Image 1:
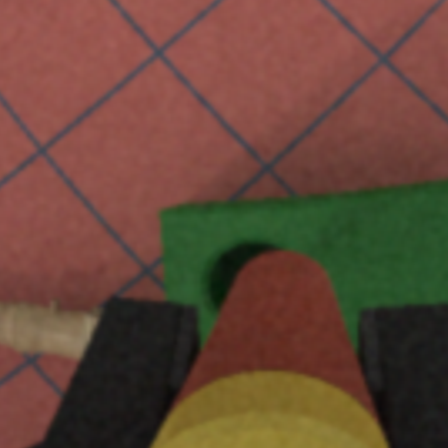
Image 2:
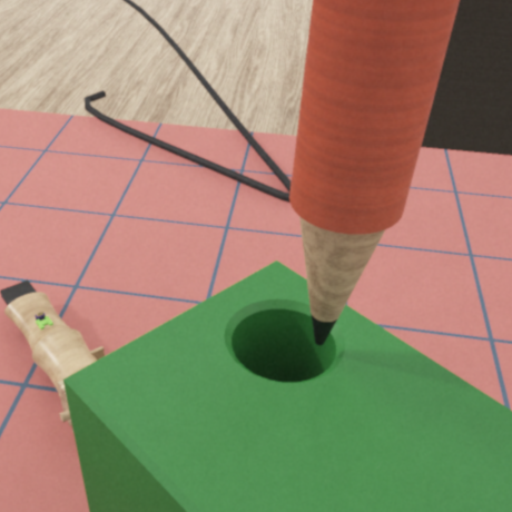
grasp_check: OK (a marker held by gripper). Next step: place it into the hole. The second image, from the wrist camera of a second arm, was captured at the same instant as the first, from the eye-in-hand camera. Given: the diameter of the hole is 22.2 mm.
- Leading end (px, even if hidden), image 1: [284, 274]
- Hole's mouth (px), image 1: [255, 286]
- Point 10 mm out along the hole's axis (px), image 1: [253, 292]
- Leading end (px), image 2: [319, 342]
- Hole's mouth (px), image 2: [284, 338]
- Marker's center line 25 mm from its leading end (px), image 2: [338, 242]
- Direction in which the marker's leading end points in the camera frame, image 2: [-0.01, 0.74, 0.67]
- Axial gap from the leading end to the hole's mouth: 2.1 mm
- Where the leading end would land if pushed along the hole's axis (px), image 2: [318, 349]
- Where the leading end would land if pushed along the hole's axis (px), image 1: [284, 273]
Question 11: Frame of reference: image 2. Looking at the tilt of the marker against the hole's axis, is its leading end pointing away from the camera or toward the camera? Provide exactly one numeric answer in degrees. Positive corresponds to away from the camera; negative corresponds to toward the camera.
0
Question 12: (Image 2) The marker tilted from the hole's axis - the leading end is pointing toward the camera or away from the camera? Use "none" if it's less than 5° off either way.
none
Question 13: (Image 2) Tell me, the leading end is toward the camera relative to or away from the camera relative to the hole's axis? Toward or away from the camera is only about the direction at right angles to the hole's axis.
Toward
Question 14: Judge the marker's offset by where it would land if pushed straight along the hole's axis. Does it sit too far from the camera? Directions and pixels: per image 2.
No.
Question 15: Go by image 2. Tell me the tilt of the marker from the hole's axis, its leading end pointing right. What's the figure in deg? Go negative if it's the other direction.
0
